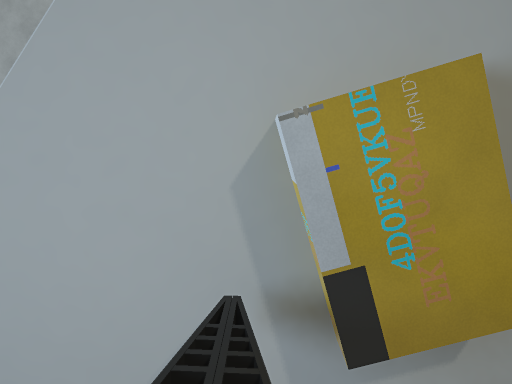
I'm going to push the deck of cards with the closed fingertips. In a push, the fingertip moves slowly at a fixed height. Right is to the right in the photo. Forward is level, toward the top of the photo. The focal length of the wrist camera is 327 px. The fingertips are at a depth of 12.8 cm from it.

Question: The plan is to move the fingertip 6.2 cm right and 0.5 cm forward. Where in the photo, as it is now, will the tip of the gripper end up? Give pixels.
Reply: (393, 305)

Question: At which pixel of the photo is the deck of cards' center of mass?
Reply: (399, 216)

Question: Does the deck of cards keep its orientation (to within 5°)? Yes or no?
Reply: No
